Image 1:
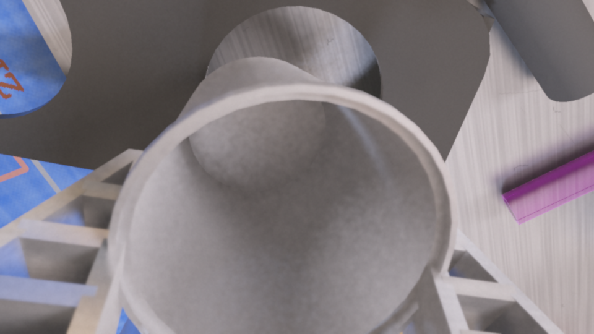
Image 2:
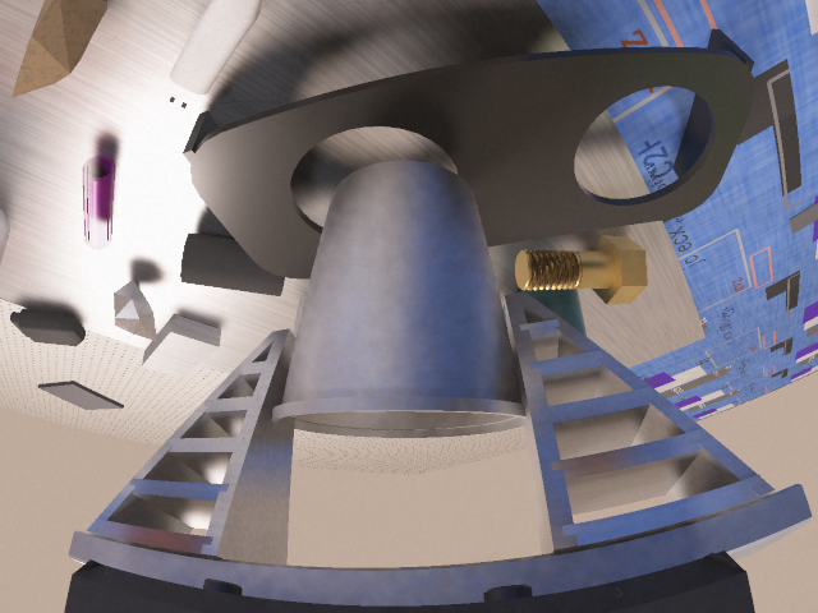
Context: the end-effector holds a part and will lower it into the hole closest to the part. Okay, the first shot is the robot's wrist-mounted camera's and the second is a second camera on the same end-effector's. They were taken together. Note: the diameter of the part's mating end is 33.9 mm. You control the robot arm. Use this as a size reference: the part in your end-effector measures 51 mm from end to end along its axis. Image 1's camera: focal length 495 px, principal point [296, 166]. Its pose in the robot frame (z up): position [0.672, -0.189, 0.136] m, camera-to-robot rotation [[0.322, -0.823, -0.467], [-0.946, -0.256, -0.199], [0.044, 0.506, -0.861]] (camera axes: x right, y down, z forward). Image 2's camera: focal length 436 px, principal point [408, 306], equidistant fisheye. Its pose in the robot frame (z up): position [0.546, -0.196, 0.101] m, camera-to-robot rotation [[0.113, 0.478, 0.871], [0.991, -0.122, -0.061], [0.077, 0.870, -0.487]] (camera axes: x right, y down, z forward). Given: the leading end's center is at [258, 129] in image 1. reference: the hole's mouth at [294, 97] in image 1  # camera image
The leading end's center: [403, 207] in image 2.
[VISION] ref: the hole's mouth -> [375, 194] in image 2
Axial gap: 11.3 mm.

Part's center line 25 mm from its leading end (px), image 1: [271, 176]
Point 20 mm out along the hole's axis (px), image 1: [297, 133]
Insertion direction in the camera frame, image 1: [-0.04, -0.51, 0.86]
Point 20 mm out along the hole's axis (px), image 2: [377, 254]
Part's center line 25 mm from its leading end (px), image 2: [403, 305]
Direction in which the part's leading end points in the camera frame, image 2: [0.00, -0.93, 0.37]
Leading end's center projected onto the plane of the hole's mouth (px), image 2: [400, 174]
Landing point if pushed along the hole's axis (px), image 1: [259, 109]

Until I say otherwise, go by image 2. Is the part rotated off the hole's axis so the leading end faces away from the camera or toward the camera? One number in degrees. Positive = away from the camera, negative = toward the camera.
-7

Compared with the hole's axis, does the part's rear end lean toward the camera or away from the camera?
Away

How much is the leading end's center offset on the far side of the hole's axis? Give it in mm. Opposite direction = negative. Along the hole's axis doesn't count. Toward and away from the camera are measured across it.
-6.5

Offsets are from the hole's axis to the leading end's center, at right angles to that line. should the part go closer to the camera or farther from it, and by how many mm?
farther from the camera, 6.5 mm

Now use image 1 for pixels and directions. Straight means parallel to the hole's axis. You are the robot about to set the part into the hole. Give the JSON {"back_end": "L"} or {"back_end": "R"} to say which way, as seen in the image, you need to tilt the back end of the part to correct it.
{"back_end": "L"}

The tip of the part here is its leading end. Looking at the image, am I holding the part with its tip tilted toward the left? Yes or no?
Yes
